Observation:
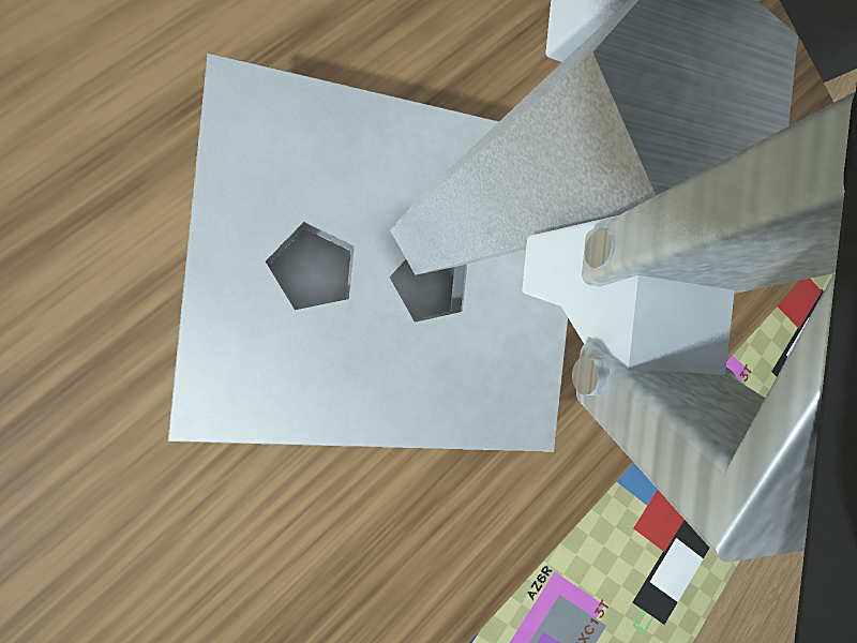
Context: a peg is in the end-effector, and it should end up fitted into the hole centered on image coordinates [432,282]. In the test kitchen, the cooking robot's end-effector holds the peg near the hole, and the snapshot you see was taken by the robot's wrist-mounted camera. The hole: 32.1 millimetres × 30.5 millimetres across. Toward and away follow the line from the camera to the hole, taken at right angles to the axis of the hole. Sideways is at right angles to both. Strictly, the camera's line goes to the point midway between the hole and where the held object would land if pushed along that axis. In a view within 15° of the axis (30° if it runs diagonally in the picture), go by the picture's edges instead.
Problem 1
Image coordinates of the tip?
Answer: (431, 236)
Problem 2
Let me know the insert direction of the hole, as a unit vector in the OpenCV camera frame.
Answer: [-0.25, -0.03, 0.97]
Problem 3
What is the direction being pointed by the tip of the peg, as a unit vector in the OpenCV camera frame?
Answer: [-0.27, -0.04, 0.96]
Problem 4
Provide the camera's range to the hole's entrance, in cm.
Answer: 17.1 cm
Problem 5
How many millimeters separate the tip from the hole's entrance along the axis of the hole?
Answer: 7.6 mm
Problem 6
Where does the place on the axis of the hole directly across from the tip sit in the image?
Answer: (437, 281)
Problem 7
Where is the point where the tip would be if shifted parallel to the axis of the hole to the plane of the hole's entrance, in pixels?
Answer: (426, 239)
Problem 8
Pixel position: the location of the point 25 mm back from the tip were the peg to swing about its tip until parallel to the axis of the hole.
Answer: (452, 223)
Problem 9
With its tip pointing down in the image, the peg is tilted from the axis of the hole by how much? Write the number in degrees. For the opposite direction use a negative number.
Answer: -1
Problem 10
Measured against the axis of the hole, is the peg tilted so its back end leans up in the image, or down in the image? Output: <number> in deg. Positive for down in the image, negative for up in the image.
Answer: 1
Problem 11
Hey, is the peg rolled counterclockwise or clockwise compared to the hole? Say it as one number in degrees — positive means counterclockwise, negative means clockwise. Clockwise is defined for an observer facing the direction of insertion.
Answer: 1
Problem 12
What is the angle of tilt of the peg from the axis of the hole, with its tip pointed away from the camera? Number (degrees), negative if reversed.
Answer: -1
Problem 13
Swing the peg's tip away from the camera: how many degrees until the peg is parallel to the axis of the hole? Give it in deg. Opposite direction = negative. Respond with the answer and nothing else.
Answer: 1
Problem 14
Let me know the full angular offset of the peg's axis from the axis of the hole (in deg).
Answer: 1
